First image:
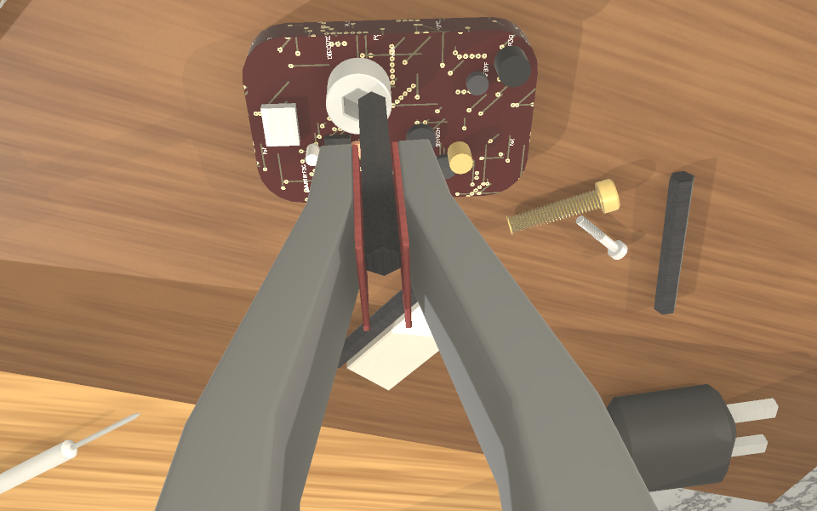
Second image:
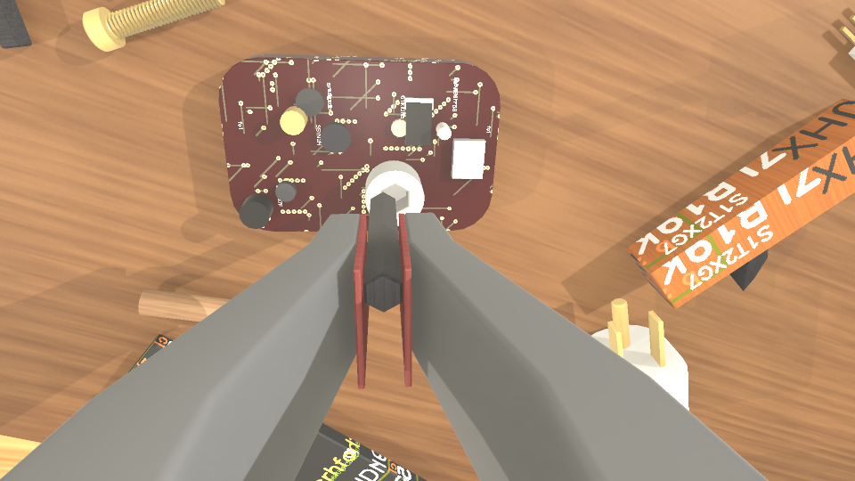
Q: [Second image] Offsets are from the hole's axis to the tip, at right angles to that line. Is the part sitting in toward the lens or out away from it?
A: out
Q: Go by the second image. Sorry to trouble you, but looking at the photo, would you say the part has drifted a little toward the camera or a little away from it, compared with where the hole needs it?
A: away
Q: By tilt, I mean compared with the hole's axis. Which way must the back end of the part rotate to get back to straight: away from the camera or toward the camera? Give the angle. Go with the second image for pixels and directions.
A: Away from the camera, 5°
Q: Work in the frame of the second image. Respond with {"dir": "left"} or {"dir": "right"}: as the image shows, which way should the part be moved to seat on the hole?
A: {"dir": "right"}
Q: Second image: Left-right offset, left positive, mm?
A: 3.2 mm
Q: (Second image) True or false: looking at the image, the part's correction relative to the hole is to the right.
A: True
